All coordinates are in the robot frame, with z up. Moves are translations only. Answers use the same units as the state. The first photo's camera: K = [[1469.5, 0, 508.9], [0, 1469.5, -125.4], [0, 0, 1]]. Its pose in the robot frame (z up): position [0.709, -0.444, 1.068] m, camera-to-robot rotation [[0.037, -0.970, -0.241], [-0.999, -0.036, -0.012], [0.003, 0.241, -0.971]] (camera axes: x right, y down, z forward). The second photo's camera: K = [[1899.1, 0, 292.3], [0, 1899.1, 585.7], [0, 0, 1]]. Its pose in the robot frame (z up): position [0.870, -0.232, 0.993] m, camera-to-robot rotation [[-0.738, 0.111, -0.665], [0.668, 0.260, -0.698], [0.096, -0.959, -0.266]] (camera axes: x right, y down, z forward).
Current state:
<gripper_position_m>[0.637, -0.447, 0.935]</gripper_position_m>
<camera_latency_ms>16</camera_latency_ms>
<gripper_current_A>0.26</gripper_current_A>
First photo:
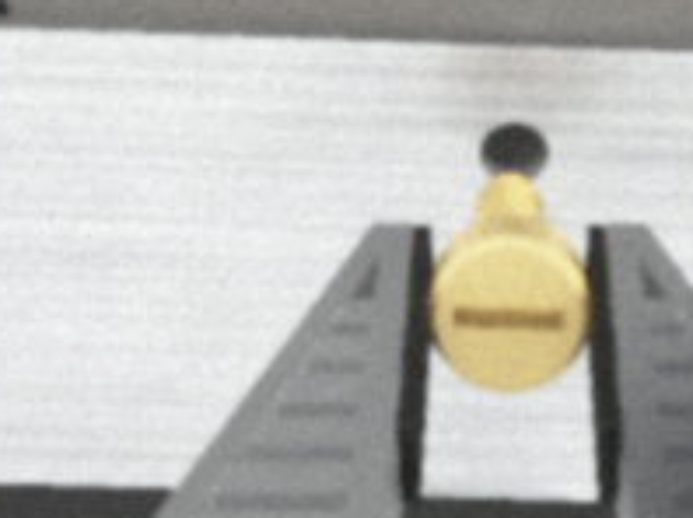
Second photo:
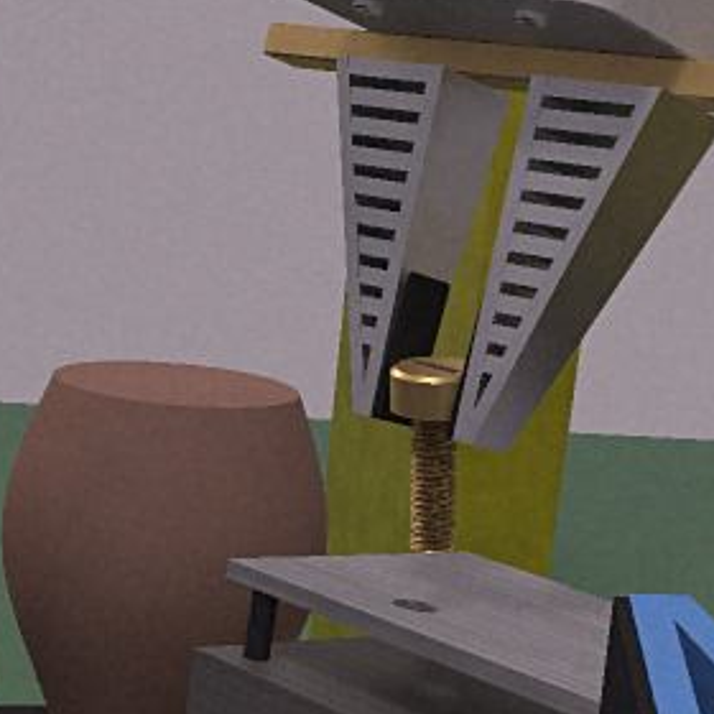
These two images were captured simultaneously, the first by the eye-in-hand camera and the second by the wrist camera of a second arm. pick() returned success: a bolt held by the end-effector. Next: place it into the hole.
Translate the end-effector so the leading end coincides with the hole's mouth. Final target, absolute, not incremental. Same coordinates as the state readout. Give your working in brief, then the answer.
Now at [0.637, -0.447, 0.935]
Move by [0.002, -0.001, -0.011]
x: 0.637 + 0.002 = 0.639
y: -0.447 - 0.001 = -0.448
z: 0.935 - 0.011 = 0.924
Answer: [0.639, -0.448, 0.924]
